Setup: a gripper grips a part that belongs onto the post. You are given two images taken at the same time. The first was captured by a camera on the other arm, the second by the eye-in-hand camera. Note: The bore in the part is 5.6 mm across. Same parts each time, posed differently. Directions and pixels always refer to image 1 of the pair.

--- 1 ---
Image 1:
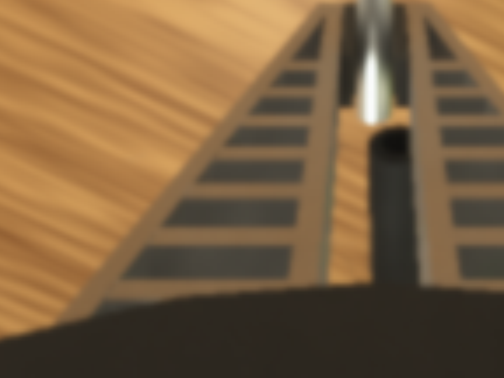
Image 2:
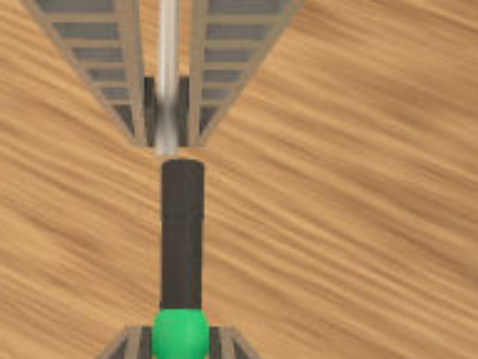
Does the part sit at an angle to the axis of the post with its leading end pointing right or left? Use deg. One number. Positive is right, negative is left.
0
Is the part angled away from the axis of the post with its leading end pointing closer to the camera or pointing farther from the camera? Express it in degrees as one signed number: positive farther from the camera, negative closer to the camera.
-2
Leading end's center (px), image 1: (400, 142)
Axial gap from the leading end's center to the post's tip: 0.26 cm

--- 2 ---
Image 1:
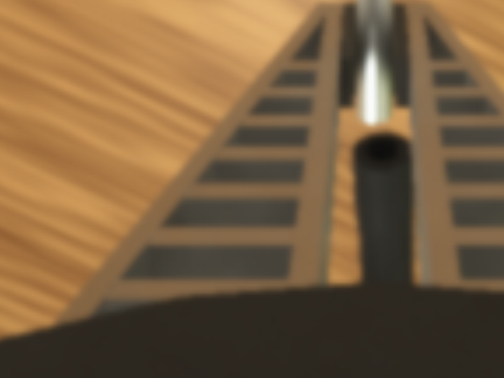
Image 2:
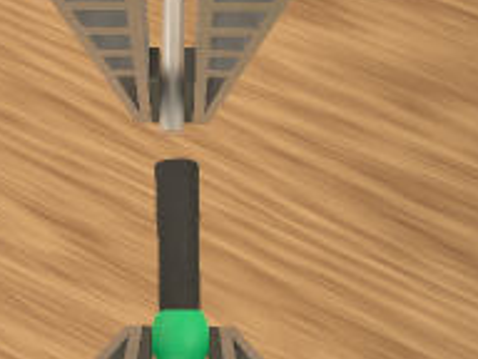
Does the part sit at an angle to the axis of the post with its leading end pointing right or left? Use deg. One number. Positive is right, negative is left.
-2
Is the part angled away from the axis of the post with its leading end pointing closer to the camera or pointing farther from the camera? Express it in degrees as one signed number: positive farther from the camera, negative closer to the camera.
-3
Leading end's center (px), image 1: (382, 149)
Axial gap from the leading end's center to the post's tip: 0.68 cm

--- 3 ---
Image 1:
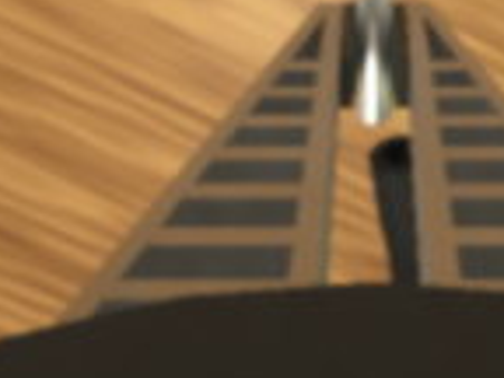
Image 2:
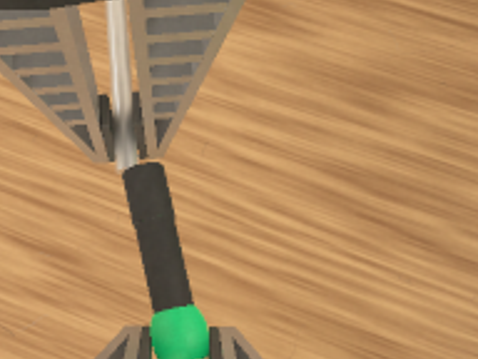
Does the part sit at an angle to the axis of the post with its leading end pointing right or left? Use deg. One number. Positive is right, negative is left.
-8
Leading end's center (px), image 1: (400, 152)
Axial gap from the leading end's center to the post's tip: 0.20 cm
